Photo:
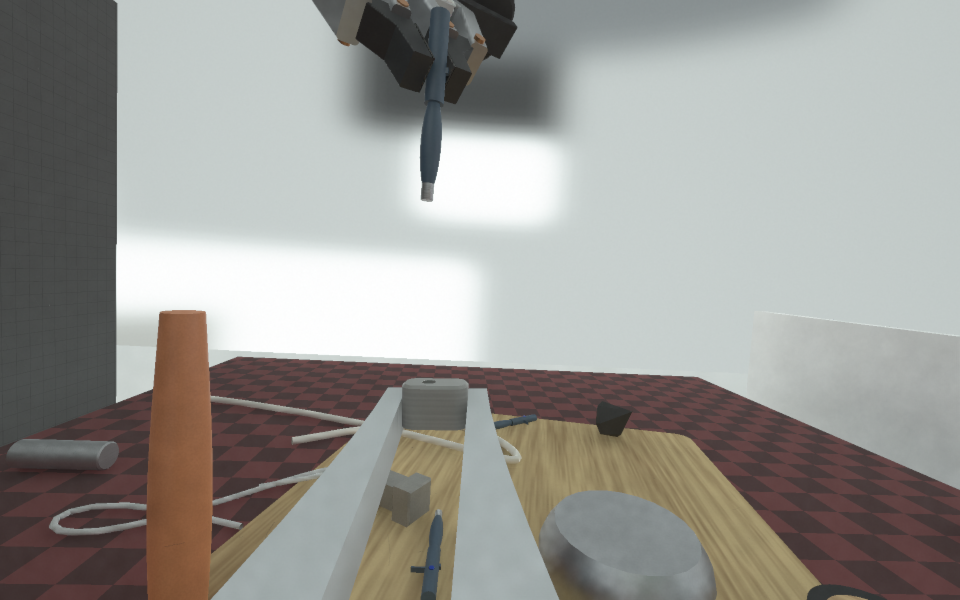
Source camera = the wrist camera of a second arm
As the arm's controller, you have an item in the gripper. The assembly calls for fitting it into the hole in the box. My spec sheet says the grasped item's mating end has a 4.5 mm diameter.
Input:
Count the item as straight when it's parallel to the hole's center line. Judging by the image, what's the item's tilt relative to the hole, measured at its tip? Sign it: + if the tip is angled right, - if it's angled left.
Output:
-4°
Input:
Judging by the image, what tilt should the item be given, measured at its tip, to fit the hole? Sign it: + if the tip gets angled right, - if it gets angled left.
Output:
4°
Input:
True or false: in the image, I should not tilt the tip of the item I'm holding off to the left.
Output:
True
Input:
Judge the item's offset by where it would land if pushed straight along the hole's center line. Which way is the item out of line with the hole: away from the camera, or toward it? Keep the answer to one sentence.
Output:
It is out of line toward the camera.
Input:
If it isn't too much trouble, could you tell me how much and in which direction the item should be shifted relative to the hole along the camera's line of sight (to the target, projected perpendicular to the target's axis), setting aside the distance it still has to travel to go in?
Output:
5 mm away from the camera
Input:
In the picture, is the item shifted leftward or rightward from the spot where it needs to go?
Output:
It's shifted leftward.
